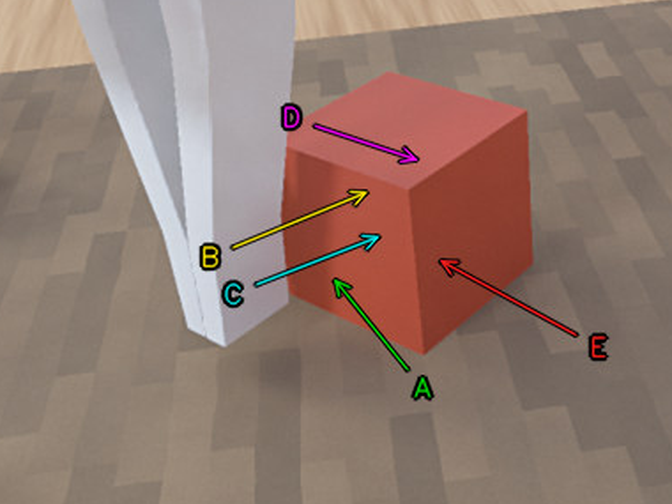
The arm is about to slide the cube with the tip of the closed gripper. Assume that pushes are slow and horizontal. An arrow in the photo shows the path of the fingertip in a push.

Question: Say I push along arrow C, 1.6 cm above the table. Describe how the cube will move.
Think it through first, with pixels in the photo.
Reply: The push goes from (256, 284) to (377, 237).
In the photo, it goes mostly right.
The center of mass is at (405, 204). Projected to the push's height, it's at (407, 225).
The push's line passes through the center of mass.
Pushing right, through the center of mass, slides it with almost no turn.
Answer: It slides along with almost no turn.
